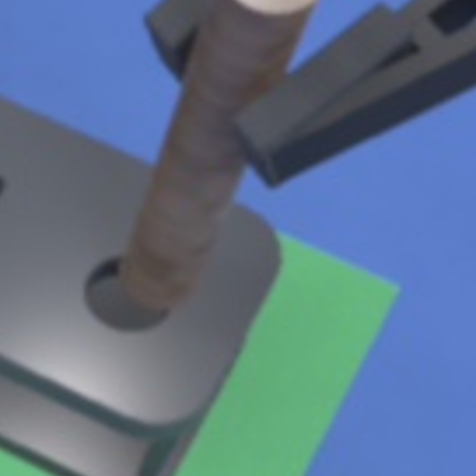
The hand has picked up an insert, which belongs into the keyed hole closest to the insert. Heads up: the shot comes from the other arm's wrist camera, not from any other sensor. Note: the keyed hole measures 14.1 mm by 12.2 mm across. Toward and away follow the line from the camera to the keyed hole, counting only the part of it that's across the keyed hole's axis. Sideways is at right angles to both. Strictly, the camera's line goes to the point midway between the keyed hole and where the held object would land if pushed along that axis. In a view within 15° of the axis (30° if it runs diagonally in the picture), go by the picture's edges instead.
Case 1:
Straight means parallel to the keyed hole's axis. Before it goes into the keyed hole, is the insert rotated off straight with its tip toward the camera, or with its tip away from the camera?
It's rotated with its tip away from the camera.
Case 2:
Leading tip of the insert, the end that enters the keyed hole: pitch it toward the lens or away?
Toward the lens
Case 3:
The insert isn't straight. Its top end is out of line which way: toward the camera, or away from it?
toward
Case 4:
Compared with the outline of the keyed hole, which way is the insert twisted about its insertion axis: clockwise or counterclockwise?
It's twisted clockwise.
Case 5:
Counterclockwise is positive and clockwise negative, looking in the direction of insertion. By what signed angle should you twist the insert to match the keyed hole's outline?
+4.6°
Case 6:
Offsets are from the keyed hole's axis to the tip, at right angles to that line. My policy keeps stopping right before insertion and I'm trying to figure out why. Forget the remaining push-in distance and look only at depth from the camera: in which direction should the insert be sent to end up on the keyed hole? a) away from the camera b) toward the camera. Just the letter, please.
b
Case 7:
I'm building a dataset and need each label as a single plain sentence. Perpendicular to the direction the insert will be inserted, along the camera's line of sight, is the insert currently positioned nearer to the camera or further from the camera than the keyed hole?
It is positioned further from the camera.
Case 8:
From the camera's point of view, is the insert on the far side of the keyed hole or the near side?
The far side
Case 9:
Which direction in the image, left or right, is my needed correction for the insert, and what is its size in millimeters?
Left, 3.1 mm
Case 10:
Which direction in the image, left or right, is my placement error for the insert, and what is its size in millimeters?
Right, 3.1 mm
